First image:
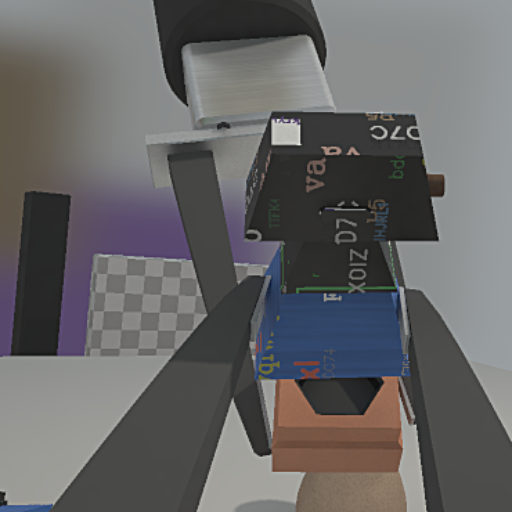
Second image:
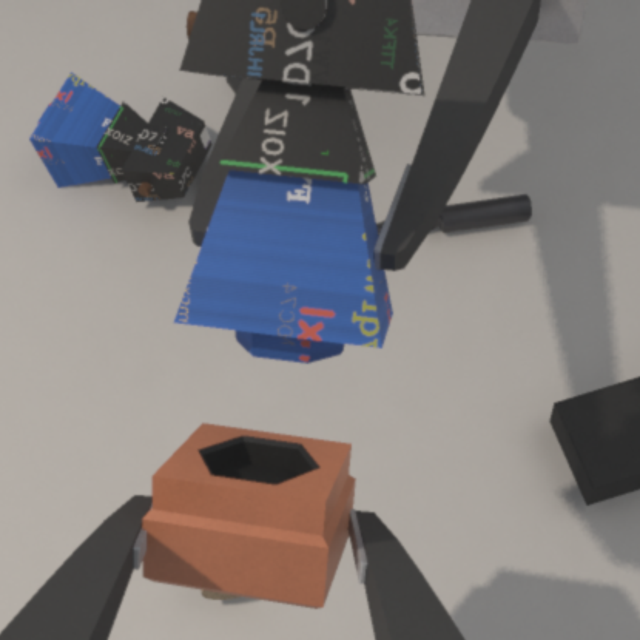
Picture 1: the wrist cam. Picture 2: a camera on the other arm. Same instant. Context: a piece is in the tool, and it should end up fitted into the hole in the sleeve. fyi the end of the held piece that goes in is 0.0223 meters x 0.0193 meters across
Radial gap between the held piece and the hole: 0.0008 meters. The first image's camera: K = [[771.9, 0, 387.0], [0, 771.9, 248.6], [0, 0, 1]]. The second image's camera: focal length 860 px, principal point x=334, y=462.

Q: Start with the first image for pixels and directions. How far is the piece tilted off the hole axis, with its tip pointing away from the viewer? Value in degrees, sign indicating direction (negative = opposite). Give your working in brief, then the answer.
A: If it were straight, the piece would be seen about 38° from end-on
It's seen about 37° from end-on
Its rear end leans 38 - 37 = 1° toward the viewer, so its tip points away from the viewer
Answer: 1
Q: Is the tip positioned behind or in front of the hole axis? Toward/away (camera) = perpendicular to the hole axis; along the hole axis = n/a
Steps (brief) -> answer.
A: The first image: tip at x=330, y=345, hole at x=339, y=381
The second image: tip at x=288, y=348, hole at x=258, y=458
Let g be the gap along the axis, d the offset away from the first image's camera, and s the offset to the right in the first image
s ≈ -3.6 mm
In the first image it looks 9.2 mm out along the axis: 0.58 g + 0.81 d + 0.01 s = 9.2
In the second image it looks 22.5 mm out along the axis: 0.92 g - 0.37 d + 0.13 s = 22.5
Solving: g = 22.9 mm, d = -5.0 mm
Answer: In front
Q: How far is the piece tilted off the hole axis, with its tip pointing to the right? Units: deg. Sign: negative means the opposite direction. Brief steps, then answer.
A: Tip at x=330, y=345
50 mm back along its center line: x=340, y=207
If it were straight, that would be at x=343, y=205
The difference has a component of 2.2 px to the left
At about 4.53 px/mm, that's 2.2 / 4.53 = 0.5 mm
Its rear end leans asin(0.5 / 50) = 1° that way, so its tip points to the right
Answer: 1
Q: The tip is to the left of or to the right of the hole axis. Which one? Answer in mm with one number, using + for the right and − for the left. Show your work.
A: Tip at x=330, y=345, hole at x=339, y=381
Gap along the axis ≈ 23.0 mm
Pushed straight in, it lands at x=325, y=394
Its miss has a component of 12.4 px to the left
Scale that way ≈ 3.45 px/mm
Offset = 12.4 / 3.45 = 3.6 mm
Answer: -3.6
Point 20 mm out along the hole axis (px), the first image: x=344, y=338
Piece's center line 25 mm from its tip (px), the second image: x=297, y=221
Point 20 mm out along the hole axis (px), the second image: x=262, y=366
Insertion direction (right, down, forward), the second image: [-0.08, 0.92, 0.39]
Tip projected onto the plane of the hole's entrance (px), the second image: x=282, y=453
